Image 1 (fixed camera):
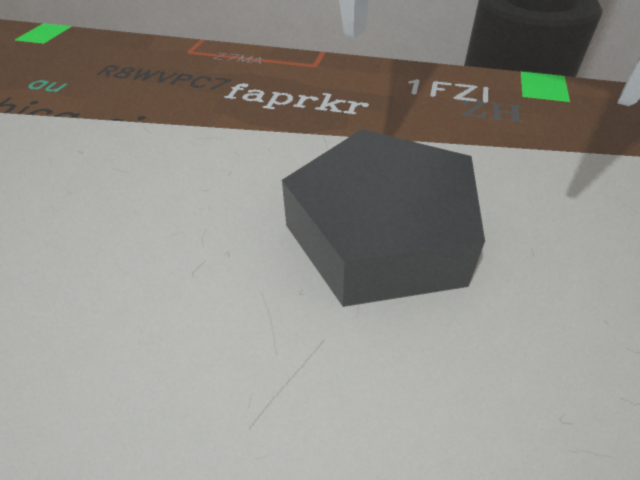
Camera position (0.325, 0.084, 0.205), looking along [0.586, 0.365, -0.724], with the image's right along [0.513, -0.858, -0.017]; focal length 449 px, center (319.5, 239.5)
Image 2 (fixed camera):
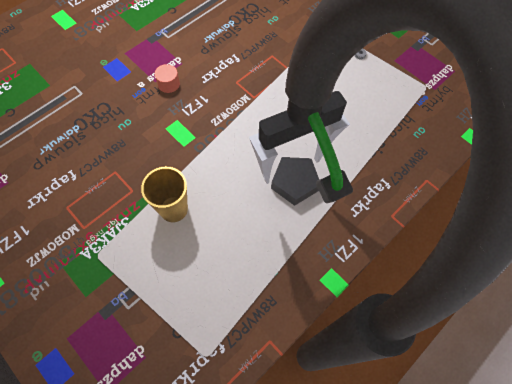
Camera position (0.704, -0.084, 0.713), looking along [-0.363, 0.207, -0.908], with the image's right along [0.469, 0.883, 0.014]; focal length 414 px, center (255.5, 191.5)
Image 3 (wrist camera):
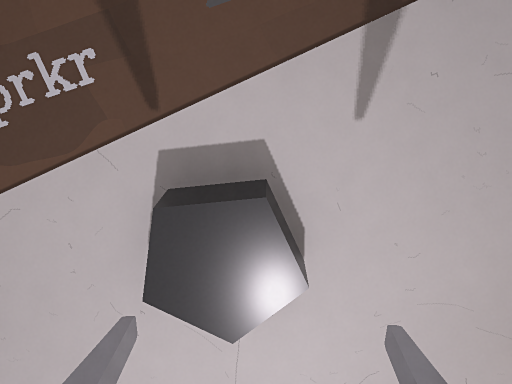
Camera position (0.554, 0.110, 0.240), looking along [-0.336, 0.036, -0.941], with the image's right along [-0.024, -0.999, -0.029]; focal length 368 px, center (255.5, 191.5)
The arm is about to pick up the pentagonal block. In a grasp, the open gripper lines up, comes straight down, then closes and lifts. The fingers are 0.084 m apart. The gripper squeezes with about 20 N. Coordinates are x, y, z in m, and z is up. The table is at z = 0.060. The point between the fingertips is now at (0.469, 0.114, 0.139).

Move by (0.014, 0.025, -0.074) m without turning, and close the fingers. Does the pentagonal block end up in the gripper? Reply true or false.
true

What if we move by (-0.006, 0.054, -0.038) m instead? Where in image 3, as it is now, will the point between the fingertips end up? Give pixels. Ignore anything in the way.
(141, 281)

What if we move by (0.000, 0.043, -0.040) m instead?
(164, 267)
